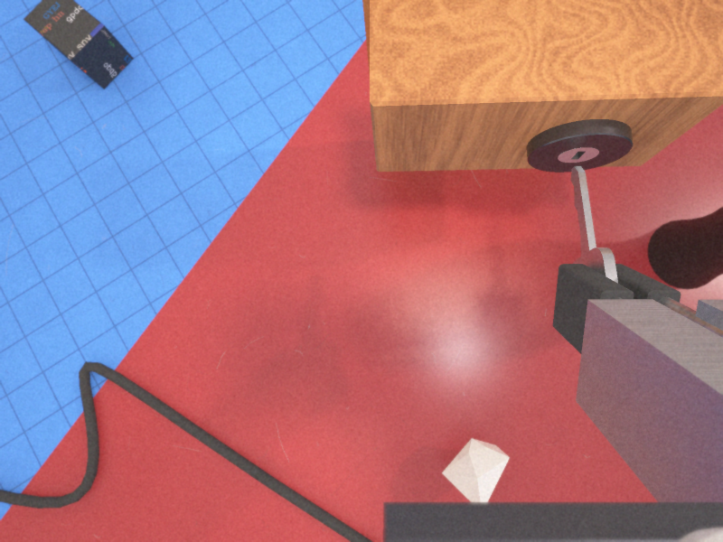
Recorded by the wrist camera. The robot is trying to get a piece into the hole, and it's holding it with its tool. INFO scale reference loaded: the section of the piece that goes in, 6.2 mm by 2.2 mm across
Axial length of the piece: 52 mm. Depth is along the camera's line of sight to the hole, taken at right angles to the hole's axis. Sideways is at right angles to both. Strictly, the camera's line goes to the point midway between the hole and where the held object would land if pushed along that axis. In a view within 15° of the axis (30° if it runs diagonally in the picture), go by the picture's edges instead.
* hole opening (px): [578, 155]
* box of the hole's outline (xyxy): [570, 151, 586, 159]
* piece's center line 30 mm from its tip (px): [589, 257]
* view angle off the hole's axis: 69°
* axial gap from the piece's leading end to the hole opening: 4.1 mm
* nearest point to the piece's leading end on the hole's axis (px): [579, 167]
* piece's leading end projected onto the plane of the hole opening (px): [575, 155]
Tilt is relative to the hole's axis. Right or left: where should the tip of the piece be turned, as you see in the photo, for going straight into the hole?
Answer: right
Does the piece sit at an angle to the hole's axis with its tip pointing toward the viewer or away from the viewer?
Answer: away
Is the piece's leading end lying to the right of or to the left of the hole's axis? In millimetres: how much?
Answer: left, 0.8 mm
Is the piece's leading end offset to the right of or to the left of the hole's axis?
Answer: left
